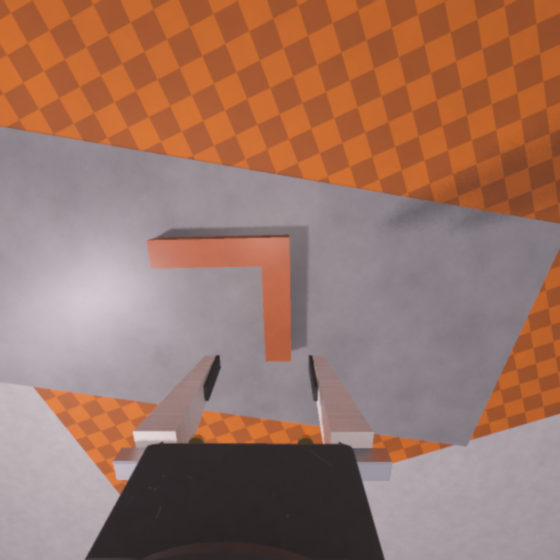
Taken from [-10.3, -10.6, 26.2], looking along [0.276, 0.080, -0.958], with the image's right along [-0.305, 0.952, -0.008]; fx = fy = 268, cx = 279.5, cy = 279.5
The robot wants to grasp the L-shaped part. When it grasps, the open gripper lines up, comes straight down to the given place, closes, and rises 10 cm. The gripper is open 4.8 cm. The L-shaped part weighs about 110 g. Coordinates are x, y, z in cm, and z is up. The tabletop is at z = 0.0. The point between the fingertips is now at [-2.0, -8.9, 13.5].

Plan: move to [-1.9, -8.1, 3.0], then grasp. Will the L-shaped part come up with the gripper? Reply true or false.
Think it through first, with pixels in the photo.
Open fingertips: [254, 299] and [306, 299]
Their height above the table: 3.0 cm
Way in: clear.
Between the pads: nothing. They close 1.1 cm short of it.
Answer: false
